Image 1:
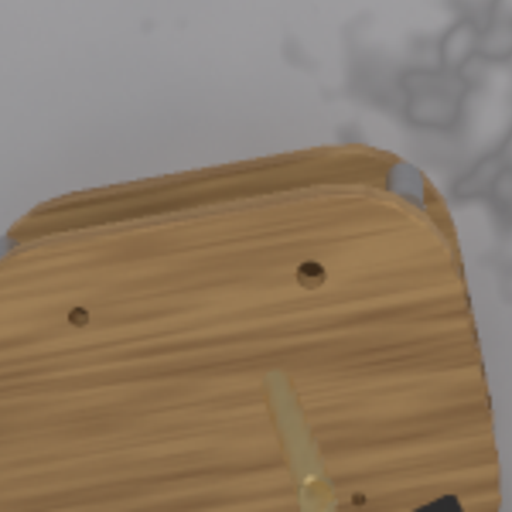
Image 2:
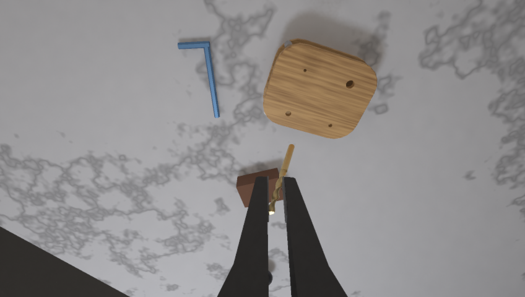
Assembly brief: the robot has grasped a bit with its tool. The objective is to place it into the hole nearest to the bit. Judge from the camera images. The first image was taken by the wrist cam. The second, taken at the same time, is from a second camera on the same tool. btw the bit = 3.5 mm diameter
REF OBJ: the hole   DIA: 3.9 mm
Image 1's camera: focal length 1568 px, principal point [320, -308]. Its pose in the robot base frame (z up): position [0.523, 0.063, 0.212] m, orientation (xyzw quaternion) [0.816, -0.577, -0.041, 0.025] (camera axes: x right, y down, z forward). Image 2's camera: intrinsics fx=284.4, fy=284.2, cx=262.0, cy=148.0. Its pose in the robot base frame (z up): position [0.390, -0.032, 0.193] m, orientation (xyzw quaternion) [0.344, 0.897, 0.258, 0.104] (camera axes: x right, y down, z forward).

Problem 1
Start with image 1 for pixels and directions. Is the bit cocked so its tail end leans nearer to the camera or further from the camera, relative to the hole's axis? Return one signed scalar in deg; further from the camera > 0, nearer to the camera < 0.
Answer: -8
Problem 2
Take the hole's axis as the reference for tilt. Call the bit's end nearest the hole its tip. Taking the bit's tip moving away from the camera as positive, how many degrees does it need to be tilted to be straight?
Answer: -8°
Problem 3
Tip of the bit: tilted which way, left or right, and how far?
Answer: 11° to the left
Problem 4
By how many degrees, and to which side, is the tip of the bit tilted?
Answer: 11° to the left
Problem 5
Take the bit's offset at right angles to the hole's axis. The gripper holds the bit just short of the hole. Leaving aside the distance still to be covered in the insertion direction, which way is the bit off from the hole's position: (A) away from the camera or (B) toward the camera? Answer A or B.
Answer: B
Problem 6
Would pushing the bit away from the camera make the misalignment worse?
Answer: No
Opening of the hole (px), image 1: [310, 275]
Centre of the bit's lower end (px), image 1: [276, 385]
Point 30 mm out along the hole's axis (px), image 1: [298, 400]
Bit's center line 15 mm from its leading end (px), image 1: [299, 447]
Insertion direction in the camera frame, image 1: [0.04, -0.09, 1.00]
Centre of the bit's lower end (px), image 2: [291, 146]
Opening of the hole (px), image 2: [288, 113]
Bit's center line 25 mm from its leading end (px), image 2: [283, 171]
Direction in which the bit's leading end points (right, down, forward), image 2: [0.25, -0.52, 0.82]
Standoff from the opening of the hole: 34 mm
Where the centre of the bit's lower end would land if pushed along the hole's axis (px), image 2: [287, 119]
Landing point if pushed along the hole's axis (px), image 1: [294, 243]
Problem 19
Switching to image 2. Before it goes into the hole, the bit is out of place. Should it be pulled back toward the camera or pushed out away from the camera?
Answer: Pulled back
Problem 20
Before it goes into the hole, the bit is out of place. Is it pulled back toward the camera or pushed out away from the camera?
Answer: Pushed out
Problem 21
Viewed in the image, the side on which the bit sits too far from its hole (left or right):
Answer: Left
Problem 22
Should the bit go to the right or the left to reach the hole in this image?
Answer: The right
